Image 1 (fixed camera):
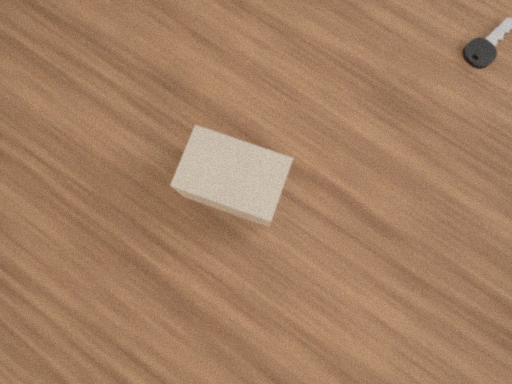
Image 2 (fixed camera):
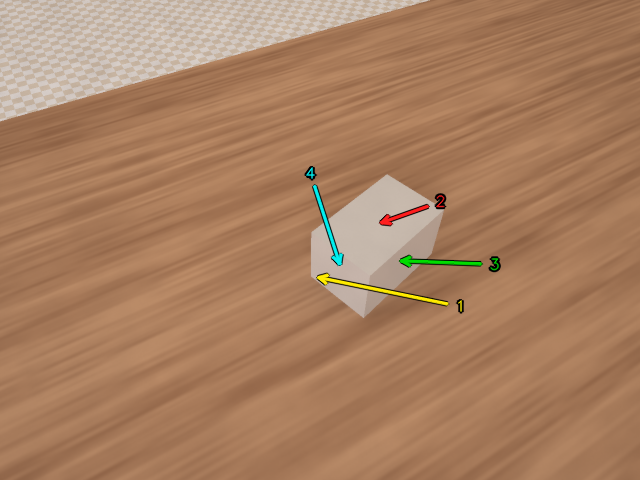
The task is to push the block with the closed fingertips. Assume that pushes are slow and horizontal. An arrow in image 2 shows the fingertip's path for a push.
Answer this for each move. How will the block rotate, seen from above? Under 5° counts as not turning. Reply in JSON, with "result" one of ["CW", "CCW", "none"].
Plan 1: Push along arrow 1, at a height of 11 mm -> {"result": "CW"}
